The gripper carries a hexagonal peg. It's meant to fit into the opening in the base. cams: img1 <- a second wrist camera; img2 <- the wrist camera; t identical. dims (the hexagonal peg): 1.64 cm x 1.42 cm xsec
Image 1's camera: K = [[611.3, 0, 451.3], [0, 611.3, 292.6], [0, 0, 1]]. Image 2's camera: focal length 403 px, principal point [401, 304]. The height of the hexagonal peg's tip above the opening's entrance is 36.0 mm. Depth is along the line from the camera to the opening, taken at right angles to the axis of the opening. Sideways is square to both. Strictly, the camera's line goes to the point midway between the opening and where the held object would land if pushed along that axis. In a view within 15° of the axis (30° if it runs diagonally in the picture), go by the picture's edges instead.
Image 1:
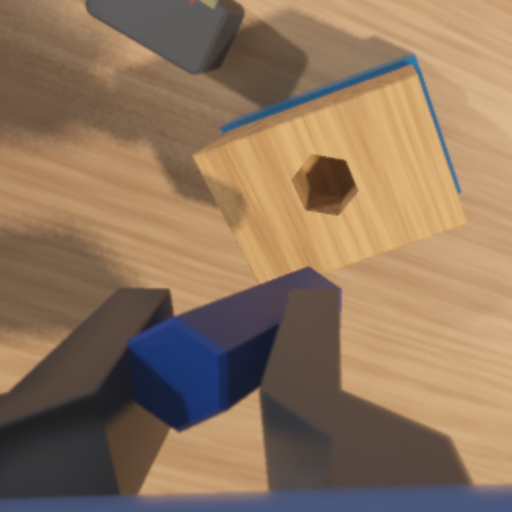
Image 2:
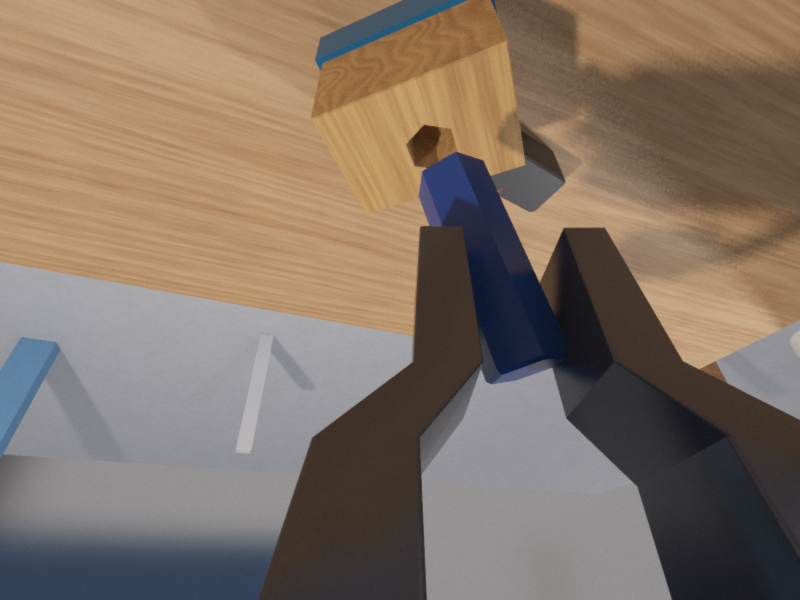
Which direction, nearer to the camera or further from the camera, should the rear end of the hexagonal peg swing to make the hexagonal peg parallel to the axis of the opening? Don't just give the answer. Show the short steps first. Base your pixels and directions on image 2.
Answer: If it were straight, the hexagonal peg would be seen about 37° from end-on
It's seen about 53° from end-on
Its rear end leans 53 - 37 = 16° further from the camera, so its leading end points nearer to the camera
Final answer: Nearer

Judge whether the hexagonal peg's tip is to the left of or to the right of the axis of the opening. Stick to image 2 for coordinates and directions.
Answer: Right

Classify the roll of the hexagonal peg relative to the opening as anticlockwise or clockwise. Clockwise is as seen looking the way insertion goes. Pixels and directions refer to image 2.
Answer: Clockwise

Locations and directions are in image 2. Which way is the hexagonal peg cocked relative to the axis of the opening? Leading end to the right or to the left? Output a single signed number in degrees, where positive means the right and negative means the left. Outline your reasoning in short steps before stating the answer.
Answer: Leading end at [448, 176]
30 mm back along its center line: [495, 290]
If it were straight, that would be at [463, 276]
The difference has a component of 32.1 px to the right
At about 5.3 px/mm, that's 32.1 / 5.3 = 6.1 mm
Its rear end leans asin(6.1 / 30) = 12° that way, so its leading end points to the left
Final answer: -12

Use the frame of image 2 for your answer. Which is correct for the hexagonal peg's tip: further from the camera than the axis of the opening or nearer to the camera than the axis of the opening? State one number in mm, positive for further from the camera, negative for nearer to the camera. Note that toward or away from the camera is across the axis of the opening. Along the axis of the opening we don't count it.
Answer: -15.5

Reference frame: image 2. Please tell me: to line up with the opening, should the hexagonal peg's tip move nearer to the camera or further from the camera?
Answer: Further
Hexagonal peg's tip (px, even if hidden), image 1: [309, 304]
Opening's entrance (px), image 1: [325, 185]
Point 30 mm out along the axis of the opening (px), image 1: [310, 221]
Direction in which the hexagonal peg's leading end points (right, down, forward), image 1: [0.15, -0.18, 0.97]
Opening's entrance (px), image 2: [432, 148]
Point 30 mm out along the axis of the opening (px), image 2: [439, 212]
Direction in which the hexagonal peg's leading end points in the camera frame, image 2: [-0.27, -0.89, 0.38]
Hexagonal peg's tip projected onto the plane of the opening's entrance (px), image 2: [437, 97]
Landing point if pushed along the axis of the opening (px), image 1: [326, 245]

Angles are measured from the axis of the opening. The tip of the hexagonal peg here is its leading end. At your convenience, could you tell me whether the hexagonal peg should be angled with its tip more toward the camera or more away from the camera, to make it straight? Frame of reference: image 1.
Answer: Toward

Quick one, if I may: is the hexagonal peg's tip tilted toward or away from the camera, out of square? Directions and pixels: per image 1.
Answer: Away

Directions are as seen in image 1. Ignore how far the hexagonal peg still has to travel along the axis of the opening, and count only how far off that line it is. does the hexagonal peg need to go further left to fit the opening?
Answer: yes
